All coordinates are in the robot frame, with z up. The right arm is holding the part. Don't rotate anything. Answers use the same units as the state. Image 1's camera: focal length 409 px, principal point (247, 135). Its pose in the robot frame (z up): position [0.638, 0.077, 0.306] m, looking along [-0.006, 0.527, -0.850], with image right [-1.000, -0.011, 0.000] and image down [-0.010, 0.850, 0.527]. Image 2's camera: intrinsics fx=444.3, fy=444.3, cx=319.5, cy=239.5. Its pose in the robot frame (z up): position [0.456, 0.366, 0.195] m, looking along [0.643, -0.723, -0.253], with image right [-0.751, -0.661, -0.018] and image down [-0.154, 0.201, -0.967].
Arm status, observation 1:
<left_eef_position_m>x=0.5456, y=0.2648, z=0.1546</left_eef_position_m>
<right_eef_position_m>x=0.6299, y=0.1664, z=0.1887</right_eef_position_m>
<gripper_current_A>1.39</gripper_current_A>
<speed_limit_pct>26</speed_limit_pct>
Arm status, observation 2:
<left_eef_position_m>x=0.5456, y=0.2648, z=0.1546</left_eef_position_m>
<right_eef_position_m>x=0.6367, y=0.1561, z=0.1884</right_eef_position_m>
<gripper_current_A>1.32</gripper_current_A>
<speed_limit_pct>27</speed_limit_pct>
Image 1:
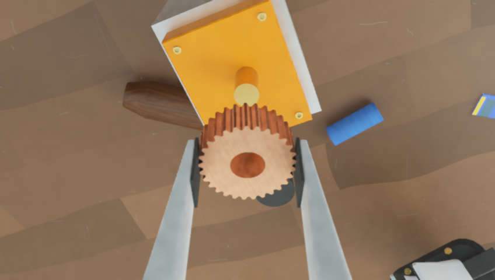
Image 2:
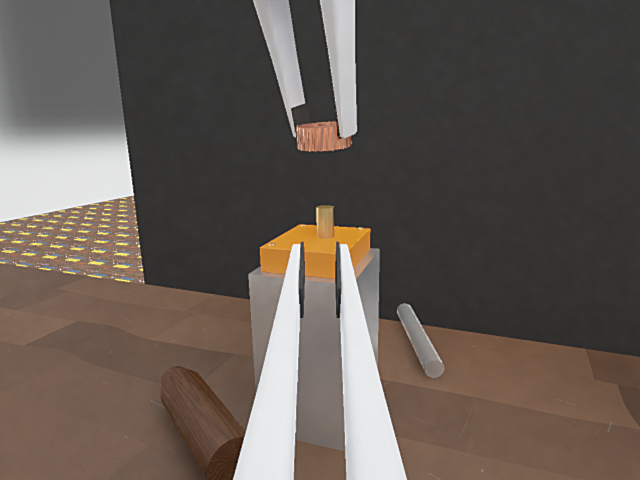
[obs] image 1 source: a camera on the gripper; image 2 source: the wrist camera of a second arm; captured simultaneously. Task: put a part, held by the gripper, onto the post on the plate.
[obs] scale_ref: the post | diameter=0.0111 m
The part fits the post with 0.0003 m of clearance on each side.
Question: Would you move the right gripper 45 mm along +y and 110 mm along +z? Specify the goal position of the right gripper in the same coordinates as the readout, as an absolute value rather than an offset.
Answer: x=0.6367, y=0.2011, z=0.2984

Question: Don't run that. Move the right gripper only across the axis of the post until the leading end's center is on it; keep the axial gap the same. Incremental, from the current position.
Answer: x=0.0000, y=0.0001, z=0.0000
